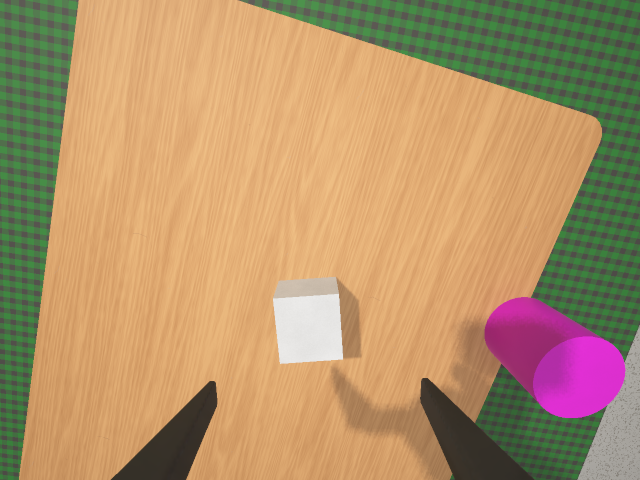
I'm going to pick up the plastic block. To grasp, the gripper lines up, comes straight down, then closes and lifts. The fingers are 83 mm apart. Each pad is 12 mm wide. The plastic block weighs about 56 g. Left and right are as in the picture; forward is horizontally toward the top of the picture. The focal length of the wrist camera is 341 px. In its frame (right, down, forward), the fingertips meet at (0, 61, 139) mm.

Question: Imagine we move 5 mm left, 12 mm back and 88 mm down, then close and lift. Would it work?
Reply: Yes
